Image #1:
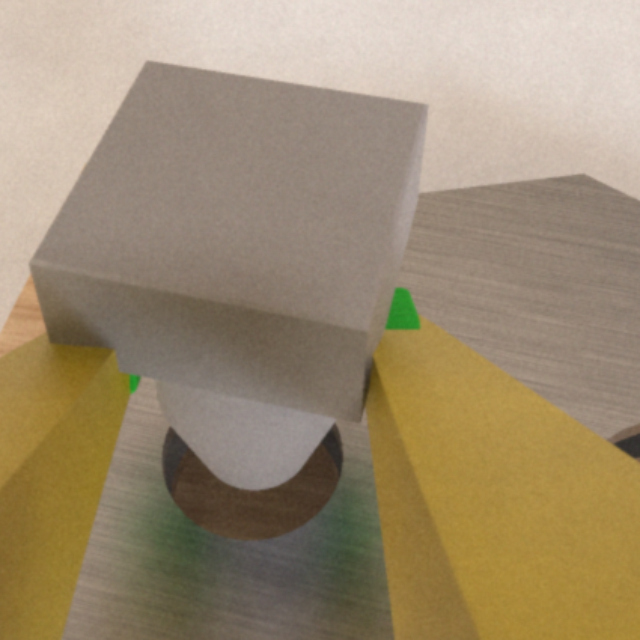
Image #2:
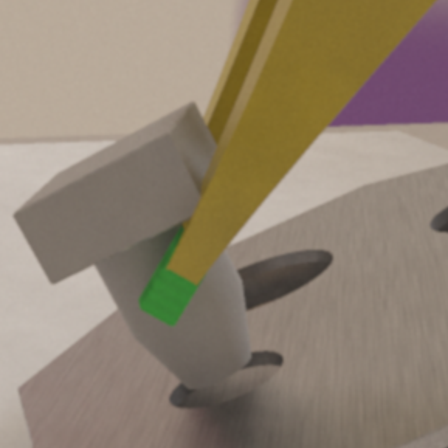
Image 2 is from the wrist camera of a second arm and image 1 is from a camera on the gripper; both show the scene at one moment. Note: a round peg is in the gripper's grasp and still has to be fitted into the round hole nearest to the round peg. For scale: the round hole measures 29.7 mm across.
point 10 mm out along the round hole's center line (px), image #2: (211, 342)
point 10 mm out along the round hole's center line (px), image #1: (249, 424)
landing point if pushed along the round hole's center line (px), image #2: (222, 379)
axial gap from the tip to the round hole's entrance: 2.7 mm
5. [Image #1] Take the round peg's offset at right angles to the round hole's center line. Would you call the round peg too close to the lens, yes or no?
No
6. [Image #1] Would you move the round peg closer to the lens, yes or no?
Yes
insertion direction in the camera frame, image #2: [0.39, 0.86, 0.32]
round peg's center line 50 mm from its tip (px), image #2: (123, 187)
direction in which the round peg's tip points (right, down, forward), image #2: [0.48, 0.83, 0.29]
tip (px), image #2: (218, 369)
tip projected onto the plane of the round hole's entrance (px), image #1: (256, 449)
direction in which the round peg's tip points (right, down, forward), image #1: [0.02, 0.68, 0.73]
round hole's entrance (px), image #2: (225, 378)
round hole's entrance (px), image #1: (252, 453)
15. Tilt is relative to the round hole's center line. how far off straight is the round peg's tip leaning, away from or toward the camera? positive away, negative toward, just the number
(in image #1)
-6°
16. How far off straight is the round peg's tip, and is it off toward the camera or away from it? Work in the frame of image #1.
6°, toward the camera
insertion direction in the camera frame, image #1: [0.03, 0.61, 0.79]
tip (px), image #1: (255, 441)
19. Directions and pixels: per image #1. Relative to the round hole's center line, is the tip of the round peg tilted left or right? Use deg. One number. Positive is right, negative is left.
-1
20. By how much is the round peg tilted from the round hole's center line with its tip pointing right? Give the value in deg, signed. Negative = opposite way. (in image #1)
-1
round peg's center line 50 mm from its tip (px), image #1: (244, 224)
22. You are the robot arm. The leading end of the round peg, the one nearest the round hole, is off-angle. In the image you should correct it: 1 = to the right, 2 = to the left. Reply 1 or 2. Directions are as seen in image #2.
2
